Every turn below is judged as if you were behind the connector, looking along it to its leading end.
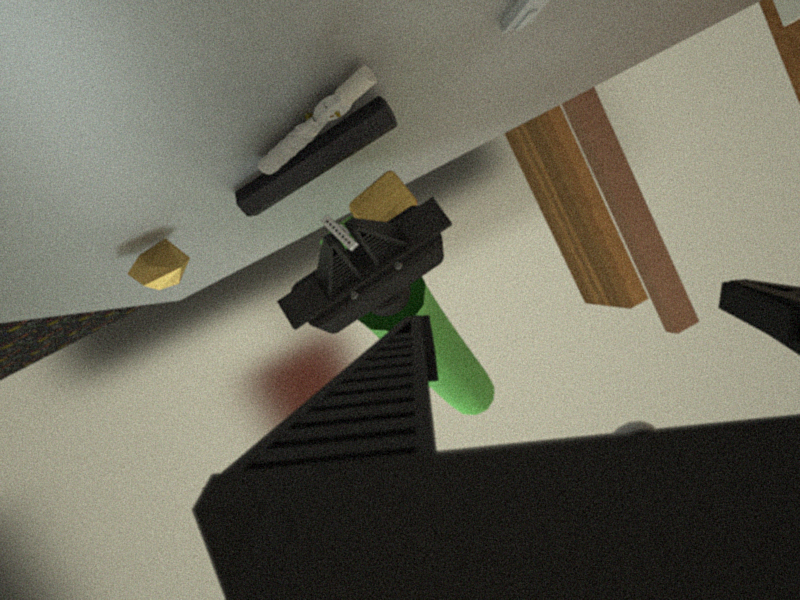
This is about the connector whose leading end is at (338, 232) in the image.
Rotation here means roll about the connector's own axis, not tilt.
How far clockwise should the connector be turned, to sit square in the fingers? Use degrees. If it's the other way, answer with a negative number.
-12
